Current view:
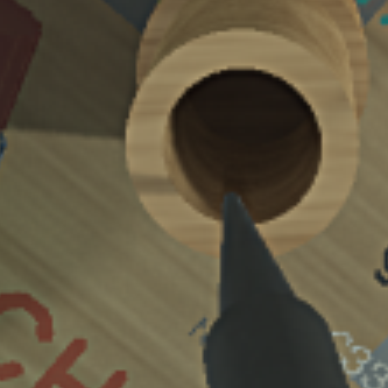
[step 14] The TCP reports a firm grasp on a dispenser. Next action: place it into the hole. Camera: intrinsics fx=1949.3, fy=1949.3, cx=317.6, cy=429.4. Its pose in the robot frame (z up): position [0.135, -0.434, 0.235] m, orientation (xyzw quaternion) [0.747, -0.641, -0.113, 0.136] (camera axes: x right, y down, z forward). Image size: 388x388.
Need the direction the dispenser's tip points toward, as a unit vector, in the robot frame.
[0.06, 0.12, -0.99]

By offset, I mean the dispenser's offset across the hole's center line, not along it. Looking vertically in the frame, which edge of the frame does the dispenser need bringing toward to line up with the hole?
The top edge

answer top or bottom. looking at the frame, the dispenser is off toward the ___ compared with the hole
bottom

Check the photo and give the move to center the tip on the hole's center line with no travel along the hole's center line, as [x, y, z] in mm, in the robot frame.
[4.2, -0.3, 0.0]

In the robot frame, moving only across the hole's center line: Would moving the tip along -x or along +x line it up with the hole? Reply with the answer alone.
+x

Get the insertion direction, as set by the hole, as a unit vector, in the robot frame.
[0.00, 0.00, -1.00]

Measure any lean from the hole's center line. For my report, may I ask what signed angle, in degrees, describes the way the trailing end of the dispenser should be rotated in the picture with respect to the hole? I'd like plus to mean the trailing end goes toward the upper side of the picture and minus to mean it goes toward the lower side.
+4°

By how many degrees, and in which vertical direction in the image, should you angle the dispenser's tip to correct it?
4° down

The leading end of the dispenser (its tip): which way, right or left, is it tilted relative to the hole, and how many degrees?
Left, 6°

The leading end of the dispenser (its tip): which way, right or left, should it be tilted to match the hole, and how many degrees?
Right, 6°
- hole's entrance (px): (242, 147)
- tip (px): (231, 200)
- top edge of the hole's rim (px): (241, 67)
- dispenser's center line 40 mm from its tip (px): (273, 371)
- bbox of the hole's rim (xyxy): [162, 67, 321, 225]
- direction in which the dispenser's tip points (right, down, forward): [-0.12, -0.42, 0.90]
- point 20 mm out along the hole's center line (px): (234, 199)
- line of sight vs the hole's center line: 12°
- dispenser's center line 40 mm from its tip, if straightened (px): (210, 332)
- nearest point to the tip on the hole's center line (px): (241, 155)
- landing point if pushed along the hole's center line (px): (232, 191)
